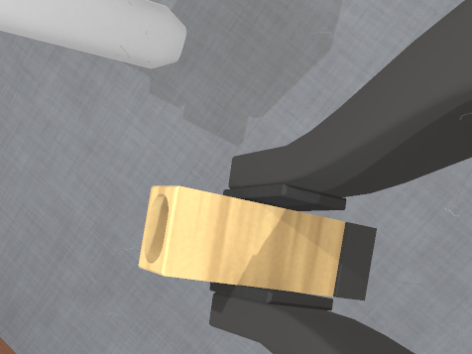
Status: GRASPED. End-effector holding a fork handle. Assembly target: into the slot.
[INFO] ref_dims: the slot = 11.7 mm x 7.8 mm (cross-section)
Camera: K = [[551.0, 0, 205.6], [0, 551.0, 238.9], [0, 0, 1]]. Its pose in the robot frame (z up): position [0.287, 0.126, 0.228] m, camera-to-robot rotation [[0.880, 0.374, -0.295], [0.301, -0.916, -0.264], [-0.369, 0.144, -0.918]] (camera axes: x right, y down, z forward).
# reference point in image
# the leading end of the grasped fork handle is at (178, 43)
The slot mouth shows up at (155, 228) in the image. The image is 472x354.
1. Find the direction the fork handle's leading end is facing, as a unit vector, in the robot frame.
[0.63, 0.06, -0.78]
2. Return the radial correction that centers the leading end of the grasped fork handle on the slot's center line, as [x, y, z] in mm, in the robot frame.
[8.8, -29.4, 7.9]
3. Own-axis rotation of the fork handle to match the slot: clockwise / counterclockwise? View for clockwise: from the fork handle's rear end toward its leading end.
Counterclockwise
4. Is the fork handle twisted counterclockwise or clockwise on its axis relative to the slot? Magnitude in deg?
Clockwise, 26°
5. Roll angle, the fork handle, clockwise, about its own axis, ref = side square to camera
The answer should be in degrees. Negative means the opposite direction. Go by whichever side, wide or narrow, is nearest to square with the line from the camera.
+7
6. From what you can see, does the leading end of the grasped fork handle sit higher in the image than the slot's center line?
Yes
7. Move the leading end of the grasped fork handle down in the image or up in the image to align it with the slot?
Down
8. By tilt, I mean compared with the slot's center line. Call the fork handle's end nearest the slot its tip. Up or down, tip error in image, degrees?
Up 4°
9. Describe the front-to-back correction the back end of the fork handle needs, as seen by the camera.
Leaning away from the camera
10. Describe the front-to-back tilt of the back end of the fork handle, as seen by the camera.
Leaning toward the camera
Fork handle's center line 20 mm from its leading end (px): (62, 10)
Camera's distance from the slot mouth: 9.2 cm
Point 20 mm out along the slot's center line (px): (34, 207)
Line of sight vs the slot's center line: 66°
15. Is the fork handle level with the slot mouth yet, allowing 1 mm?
Yes
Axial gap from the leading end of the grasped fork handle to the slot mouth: 0.4 mm
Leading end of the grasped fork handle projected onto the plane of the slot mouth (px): (180, 44)
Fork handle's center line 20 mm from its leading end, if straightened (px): (62, 2)
